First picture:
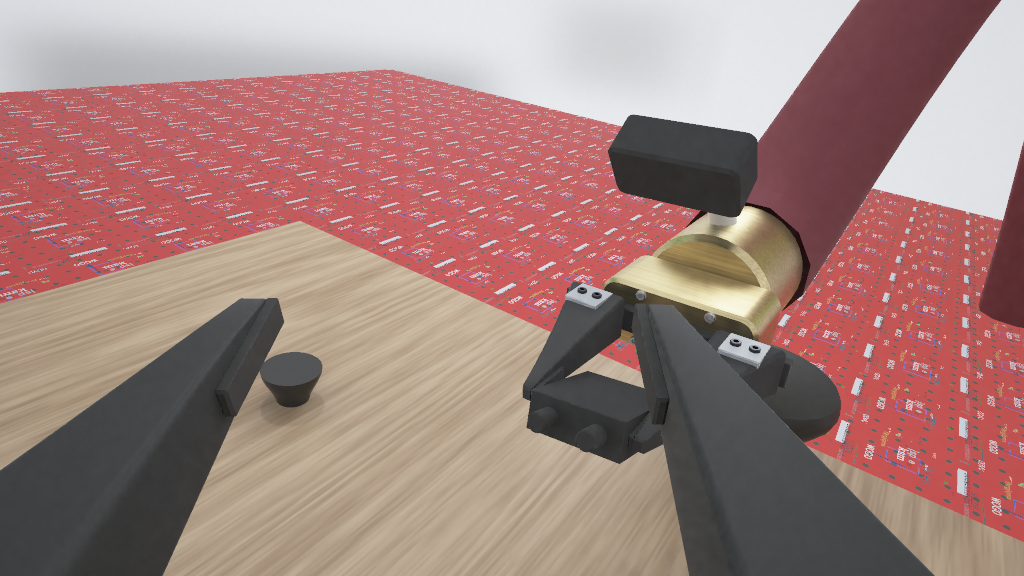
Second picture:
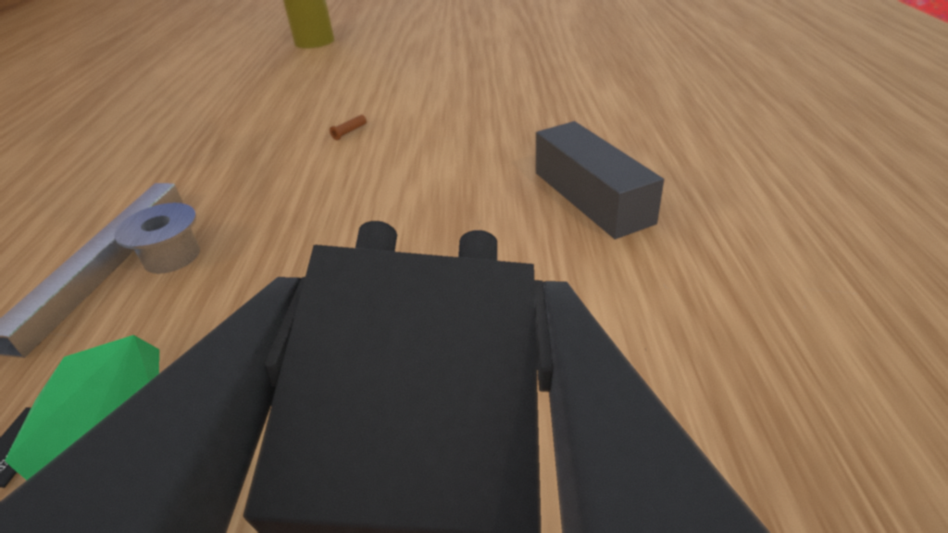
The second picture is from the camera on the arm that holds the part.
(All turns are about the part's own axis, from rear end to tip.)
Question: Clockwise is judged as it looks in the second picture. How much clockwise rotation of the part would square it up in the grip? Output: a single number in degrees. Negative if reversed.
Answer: -6

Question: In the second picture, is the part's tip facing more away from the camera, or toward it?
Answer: away

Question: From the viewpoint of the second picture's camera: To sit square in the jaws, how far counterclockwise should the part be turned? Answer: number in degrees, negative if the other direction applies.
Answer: +6

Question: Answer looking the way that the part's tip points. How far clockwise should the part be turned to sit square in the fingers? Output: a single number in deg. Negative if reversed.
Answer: -6
